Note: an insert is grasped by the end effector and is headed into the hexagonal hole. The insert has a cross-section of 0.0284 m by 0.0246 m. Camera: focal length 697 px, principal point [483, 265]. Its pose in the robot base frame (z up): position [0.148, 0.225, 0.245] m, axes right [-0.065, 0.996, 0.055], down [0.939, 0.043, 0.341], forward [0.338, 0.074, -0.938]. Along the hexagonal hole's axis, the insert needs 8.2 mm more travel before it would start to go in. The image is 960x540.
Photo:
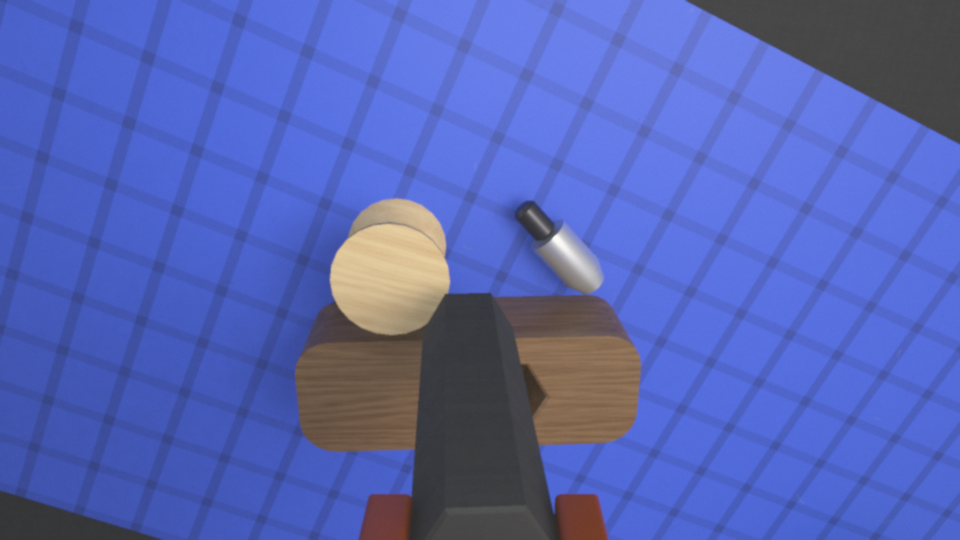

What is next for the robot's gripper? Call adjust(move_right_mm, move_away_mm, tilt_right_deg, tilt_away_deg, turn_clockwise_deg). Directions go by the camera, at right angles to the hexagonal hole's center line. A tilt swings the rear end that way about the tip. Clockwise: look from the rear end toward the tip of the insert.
adjust(9.1, 32.1, 0, 1, 0)

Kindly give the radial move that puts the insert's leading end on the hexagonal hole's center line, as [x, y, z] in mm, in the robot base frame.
[30.0, 14.7, 0.0]

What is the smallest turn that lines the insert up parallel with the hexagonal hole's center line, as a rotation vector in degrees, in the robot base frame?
[0, 1, 0]

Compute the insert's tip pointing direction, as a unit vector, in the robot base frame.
[0.01, 0.00, -1.00]

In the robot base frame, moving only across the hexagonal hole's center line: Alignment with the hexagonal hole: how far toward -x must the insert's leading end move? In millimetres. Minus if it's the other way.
-30
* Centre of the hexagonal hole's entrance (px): [505, 398]
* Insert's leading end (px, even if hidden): [468, 328]
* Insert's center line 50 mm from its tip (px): [474, 411]
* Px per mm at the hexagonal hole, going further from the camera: 2.5
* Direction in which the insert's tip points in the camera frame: [-0.05, -0.33, 0.94]
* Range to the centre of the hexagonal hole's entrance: 24.4 cm
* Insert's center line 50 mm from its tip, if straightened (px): [475, 413]
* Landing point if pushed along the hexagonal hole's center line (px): [467, 317]
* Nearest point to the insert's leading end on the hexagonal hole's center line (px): [507, 411]
